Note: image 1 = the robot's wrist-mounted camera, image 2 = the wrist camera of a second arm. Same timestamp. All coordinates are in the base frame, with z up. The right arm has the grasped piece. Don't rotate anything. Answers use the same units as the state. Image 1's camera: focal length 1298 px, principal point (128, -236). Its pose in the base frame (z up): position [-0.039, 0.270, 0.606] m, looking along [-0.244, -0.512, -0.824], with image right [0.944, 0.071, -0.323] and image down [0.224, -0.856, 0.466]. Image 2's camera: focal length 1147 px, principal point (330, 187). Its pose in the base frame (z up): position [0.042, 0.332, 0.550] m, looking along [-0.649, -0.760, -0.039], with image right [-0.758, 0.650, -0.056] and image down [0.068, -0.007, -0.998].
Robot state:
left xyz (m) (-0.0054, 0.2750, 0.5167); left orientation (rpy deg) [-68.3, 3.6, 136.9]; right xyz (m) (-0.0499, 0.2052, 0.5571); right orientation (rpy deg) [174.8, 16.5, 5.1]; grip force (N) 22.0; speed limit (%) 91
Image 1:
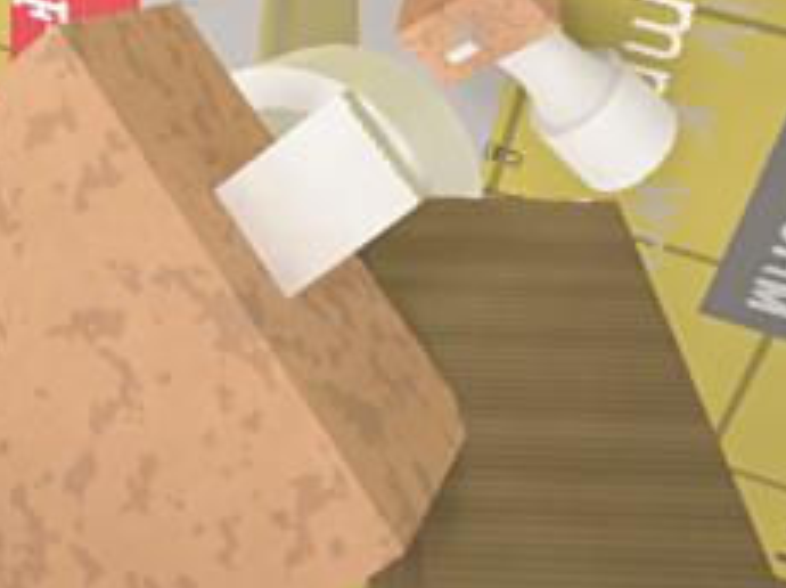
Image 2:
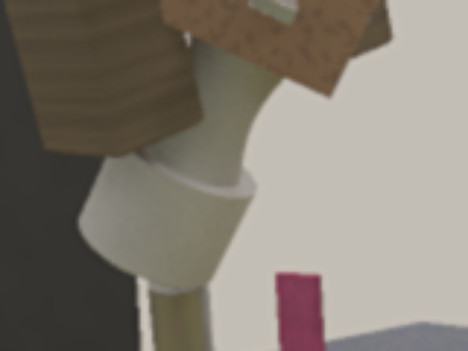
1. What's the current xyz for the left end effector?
(-0.0054, 0.2750, 0.5167)

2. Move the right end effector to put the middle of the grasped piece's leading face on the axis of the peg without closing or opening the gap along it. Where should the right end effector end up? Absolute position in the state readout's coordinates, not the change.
(-0.0529, 0.2075, 0.5571)

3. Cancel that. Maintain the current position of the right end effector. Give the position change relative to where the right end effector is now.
(0.0000, 0.0000, 0.0000)

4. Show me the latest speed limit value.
91%
